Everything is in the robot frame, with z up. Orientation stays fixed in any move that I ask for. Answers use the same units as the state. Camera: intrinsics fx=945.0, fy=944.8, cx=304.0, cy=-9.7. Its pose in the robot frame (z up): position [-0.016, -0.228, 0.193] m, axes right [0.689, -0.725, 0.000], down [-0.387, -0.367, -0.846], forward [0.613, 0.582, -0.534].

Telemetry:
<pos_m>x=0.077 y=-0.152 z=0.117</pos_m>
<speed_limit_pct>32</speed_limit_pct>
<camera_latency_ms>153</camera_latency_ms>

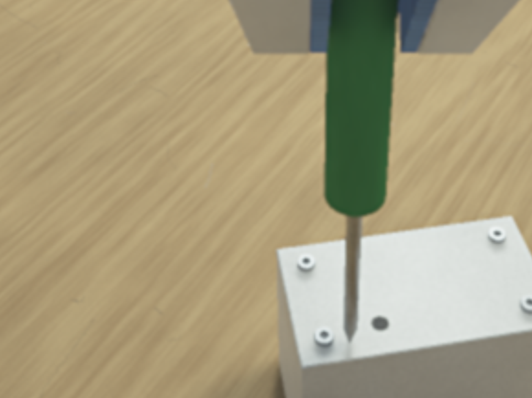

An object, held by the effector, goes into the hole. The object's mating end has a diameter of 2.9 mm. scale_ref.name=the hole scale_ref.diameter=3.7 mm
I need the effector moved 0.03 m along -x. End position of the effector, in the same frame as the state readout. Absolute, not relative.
x=0.047 y=-0.152 z=0.117

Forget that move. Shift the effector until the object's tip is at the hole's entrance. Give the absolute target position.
x=0.085 y=-0.153 z=0.117
